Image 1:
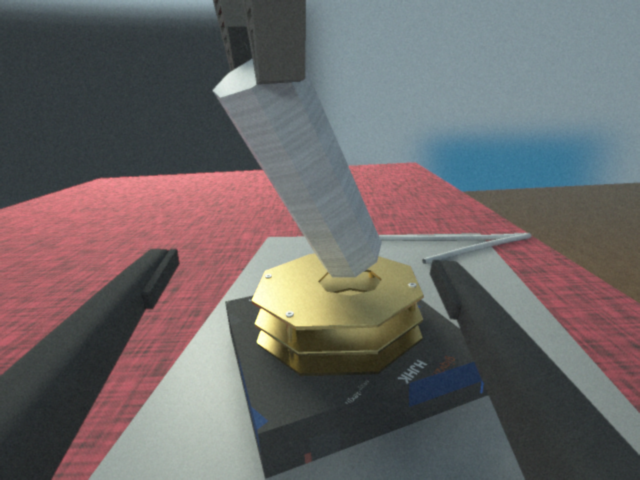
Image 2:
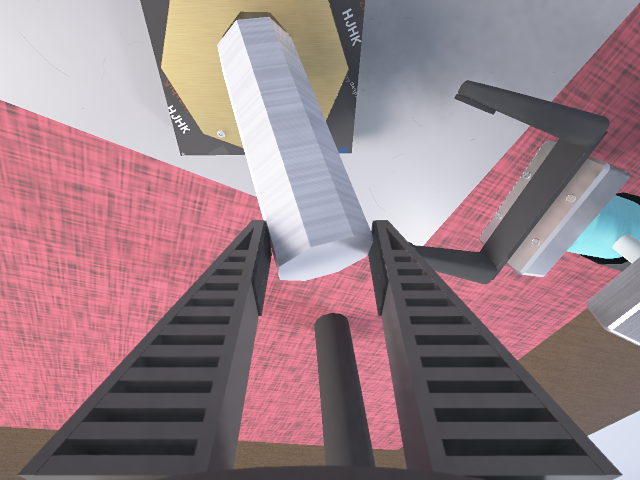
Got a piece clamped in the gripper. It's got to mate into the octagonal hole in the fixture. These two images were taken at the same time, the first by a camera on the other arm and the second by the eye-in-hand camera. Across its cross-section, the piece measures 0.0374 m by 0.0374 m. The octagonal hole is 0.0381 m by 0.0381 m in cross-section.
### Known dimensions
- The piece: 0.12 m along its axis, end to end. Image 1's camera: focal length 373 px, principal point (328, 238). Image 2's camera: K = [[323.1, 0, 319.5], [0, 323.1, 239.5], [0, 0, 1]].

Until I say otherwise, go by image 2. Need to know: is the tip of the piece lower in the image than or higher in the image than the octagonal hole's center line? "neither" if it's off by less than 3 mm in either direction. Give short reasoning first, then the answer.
Tip at (256, 55), octagonal hole at (258, 52)
Gap along the axis ≈ 18.2 mm
Pushed straight in, it lands at (258, 49)
Its miss has a component of 3.3 px up in the image
Scale that way ≈ 2.02 px/mm
Offset = 3.3 / 2.02 = 1.6 mm
=> neither
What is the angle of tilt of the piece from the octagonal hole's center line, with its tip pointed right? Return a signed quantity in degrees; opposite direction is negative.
-13
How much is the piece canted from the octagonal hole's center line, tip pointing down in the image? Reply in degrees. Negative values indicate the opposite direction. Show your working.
Tip at (256, 55)
50 mm back along its center line: (280, 126)
If it were straight, that would be at (248, 77)
The difference has a component of 54.7 px down in the image
At about 2.4 px/mm, that's 54.7 / 2.4 = 22.8 mm
Its tail end leans asin(22.8 / 50) = 27° that way, so its tip points up in the image
=> -27
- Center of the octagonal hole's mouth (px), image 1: (349, 280)
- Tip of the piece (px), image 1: (351, 253)
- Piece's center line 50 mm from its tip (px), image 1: (319, 193)
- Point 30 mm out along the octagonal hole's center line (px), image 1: (348, 236)
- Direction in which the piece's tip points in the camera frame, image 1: [0.38, 0.67, 0.64]
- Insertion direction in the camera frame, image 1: [0.05, 0.94, 0.33]
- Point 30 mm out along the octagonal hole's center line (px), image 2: (255, 63)
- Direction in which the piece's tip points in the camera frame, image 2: [-0.30, -0.88, 0.37]
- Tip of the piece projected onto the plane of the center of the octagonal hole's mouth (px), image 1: (352, 279)
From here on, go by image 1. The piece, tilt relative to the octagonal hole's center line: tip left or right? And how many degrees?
Right, 19 deg
